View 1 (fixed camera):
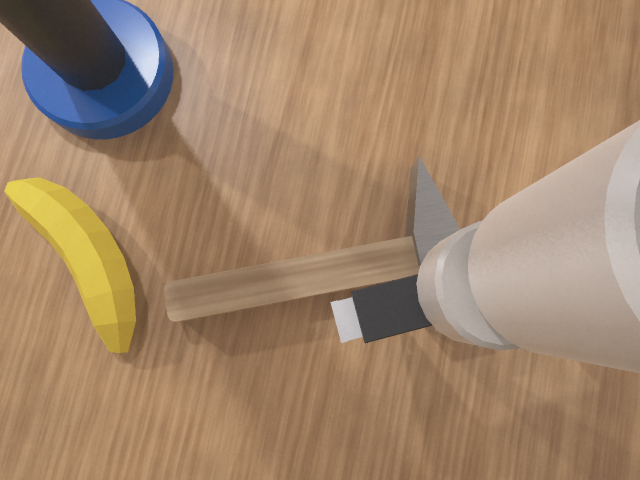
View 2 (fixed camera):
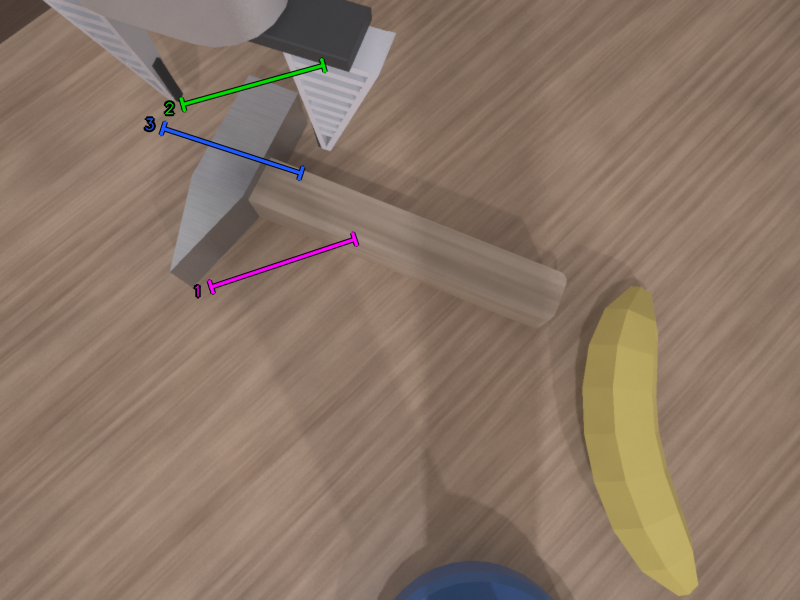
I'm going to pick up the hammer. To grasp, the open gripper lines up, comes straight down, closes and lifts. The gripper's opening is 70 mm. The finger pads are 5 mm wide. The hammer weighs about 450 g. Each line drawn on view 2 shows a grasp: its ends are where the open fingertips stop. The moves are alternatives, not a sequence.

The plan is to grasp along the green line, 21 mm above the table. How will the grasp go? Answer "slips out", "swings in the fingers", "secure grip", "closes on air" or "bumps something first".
slips out

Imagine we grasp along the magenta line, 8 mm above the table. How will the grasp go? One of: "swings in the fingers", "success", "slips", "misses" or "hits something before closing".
hits something before closing
